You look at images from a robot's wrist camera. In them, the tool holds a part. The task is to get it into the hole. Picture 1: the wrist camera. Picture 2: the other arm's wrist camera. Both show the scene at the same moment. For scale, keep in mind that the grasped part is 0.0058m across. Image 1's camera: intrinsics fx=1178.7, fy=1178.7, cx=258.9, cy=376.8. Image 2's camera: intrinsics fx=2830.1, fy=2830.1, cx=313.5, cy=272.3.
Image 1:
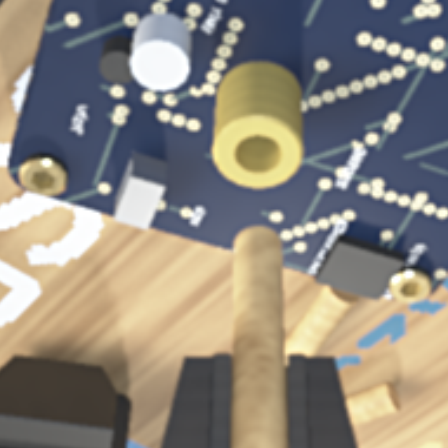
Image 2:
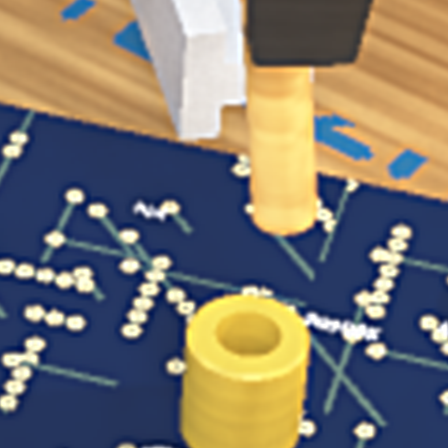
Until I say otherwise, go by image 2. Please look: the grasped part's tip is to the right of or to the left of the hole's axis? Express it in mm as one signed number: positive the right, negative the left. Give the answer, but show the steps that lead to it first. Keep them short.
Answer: Tip at (284, 213), hole at (248, 334)
Gap along the axis ≈ 14.7 mm
Pushed straight in, it lands at (272, 331)
Its miss has a component of 24.0 px to the right
Scale that way ≈ 10.73 px/mm
Offset = 24.0 / 10.73 = 2.2 mm
=> 2.2

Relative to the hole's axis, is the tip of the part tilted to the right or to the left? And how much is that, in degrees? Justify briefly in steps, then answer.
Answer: Tip at (284, 213)
10 mm back along its center line: (280, 126)
If it were straight, that would be at (293, 127)
The difference has a component of 12.8 px to the left
At about 11.44 px/mm, that's 12.8 / 11.44 = 1.1 mm
Its back end leans asin(1.1 / 10) = 6° that way, so its tip points to the right
=> Right, 6°

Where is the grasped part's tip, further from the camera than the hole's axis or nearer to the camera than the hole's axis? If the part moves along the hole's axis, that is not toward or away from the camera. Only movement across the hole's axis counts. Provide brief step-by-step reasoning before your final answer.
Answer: Image 2: tip at (284, 213), hole at (248, 334)
Image 1: tip at (258, 246), hole at (258, 154)
Let g be the gap along the axis, d the offset away from image 2's camera, and s the offset to the right in image 2
s ≈ 2.2 mm
In image 2 it looks 11.1 mm out along the axis: 0.73 g + 0.69 d = 11.1
In image 1 it looks 0.3 mm across the axis (right is positive): 0.99 d - 0.17 s = 0.3
Solving: g = 14.6 mm, d = 0.7 mm
=> Further
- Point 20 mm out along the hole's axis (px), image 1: (255, 262)
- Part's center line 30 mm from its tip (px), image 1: (259, 419)
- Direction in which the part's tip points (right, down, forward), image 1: [0.00, -0.68, 0.74]
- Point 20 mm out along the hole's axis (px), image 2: (263, 170)
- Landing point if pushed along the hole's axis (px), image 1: (259, 168)
